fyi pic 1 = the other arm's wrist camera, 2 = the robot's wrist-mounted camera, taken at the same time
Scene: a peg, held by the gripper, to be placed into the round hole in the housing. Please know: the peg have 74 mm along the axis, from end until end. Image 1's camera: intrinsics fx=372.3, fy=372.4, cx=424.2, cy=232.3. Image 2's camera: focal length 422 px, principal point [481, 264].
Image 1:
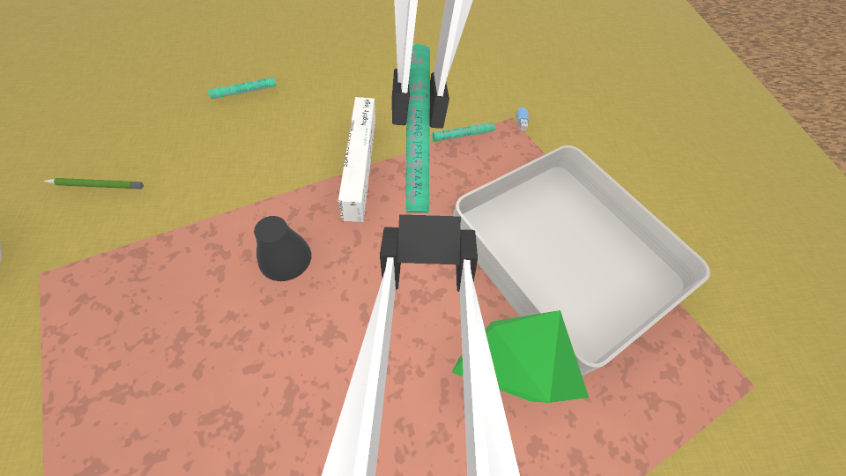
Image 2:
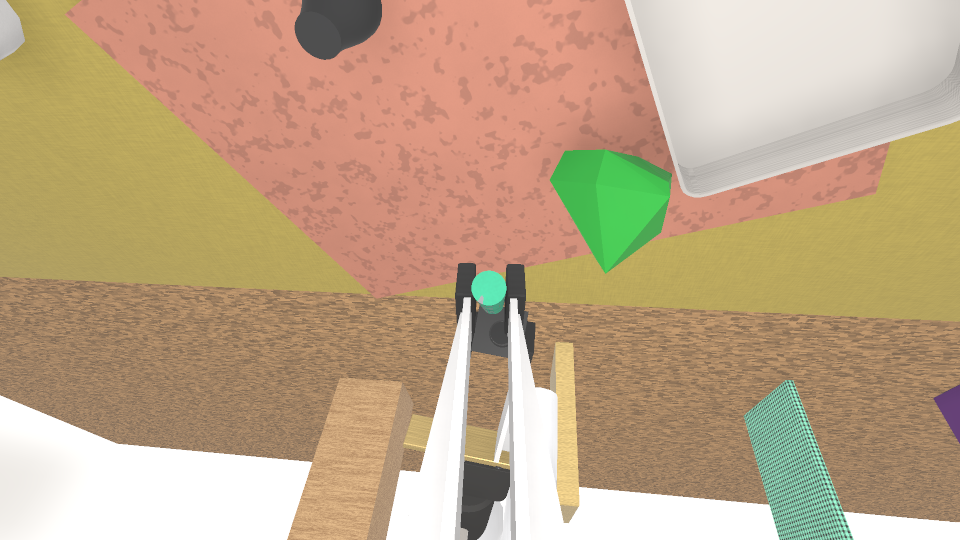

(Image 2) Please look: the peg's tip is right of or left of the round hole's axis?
left
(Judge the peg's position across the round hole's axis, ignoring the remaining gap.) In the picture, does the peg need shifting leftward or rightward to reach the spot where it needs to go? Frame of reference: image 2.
It needs shifting rightward.
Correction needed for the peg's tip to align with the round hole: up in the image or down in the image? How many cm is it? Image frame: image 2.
1.45 cm down
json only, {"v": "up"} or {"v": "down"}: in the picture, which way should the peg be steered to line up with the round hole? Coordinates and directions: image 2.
{"v": "down"}
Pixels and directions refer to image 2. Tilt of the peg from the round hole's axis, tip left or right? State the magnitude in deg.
1° right
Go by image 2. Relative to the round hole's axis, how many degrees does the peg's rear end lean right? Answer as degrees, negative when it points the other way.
-1
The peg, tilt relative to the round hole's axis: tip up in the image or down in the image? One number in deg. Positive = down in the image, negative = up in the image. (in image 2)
1
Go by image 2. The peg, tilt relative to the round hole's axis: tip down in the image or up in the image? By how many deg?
1° down
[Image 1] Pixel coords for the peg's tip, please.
[417, 212]
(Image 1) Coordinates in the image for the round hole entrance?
[433, 217]
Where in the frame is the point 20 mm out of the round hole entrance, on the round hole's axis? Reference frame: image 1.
[434, 169]
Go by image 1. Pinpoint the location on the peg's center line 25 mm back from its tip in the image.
[417, 157]
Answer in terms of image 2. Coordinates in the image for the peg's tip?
[492, 303]
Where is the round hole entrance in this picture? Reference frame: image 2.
[502, 333]
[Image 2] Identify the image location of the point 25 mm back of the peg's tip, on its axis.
[491, 299]
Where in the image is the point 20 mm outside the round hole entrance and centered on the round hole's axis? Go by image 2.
[503, 334]
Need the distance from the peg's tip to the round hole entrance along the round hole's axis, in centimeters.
0.30
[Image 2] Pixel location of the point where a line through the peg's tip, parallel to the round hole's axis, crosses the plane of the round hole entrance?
[492, 303]
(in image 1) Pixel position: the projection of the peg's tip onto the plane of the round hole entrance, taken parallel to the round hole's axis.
[417, 218]
